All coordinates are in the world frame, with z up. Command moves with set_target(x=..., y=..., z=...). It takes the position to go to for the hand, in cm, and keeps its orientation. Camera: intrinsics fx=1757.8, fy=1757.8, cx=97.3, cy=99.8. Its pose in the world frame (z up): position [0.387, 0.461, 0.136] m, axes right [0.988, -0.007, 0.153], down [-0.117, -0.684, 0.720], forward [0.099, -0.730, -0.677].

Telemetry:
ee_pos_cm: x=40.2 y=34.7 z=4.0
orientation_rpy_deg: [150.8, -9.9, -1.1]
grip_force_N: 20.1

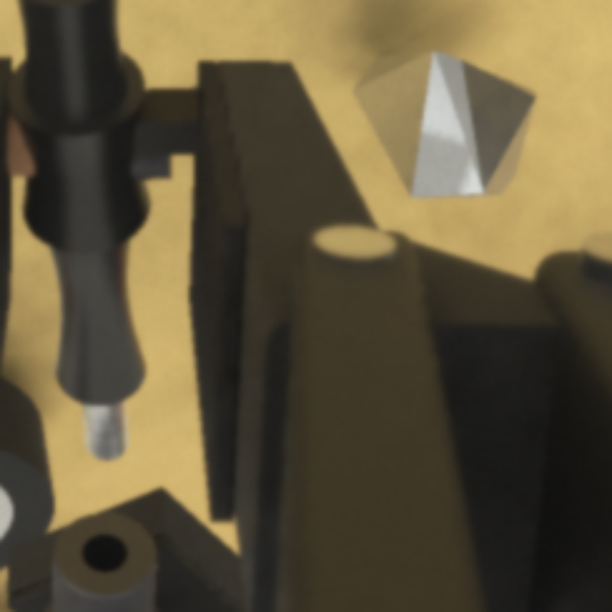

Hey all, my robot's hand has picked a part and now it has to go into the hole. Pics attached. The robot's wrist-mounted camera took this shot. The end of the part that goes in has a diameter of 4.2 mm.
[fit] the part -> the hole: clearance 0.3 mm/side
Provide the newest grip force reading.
20.1 N
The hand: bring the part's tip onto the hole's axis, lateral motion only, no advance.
set_target(x=40.2, y=34.7, z=4.0)
